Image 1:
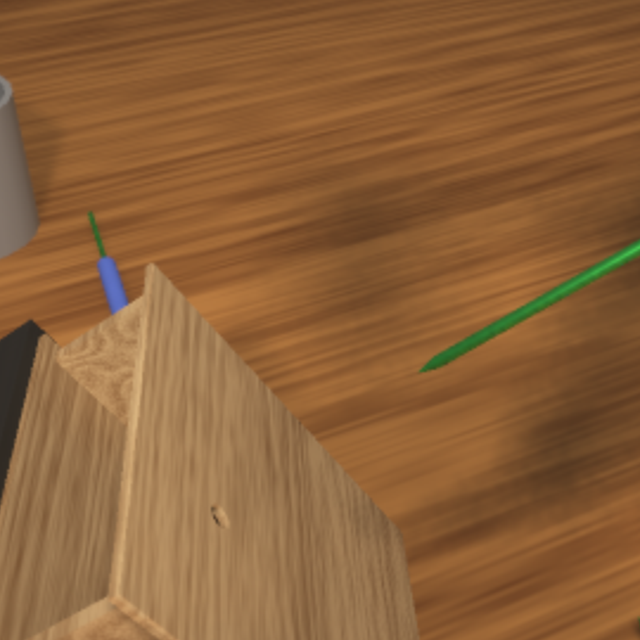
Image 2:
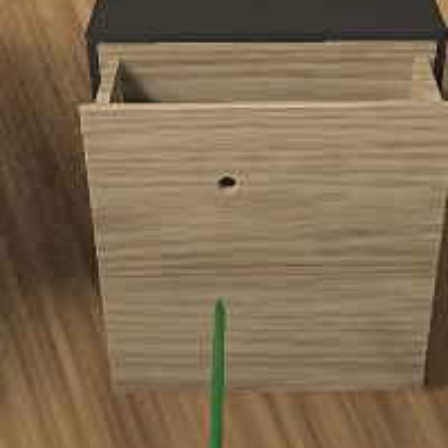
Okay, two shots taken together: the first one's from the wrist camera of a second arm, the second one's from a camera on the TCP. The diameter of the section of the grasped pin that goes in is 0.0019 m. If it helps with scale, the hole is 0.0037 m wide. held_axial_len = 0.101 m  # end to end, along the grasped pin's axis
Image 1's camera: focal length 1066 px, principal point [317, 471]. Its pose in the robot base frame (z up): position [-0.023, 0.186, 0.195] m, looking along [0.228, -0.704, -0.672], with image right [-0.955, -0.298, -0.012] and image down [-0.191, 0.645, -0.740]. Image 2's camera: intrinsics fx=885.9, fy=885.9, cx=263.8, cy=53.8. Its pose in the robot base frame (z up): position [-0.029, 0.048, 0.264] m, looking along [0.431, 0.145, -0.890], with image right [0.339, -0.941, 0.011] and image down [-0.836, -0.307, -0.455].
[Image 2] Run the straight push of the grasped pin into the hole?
No. Move the grasped pin 0.0008 m to the right and 0.0061 m away from the viewer. Then guide it straight in.
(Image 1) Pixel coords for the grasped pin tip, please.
[418, 372]
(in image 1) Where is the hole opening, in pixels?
[220, 516]
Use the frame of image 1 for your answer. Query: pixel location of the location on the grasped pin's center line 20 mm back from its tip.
[544, 301]
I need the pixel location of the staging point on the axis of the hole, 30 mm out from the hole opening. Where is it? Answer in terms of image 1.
[378, 430]
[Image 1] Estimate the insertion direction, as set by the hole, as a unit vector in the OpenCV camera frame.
[-0.83, 0.45, 0.34]
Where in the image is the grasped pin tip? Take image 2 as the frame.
[219, 297]
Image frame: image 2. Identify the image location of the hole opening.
[227, 185]
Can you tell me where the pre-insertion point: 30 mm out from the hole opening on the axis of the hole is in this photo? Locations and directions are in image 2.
[224, 281]
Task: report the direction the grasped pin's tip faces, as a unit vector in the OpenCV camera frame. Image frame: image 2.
[-0.02, -0.49, 0.87]
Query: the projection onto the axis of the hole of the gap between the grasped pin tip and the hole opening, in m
0.0406
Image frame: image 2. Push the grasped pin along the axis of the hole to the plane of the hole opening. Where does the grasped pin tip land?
[224, 163]
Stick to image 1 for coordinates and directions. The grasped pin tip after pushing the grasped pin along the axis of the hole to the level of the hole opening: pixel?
[196, 496]
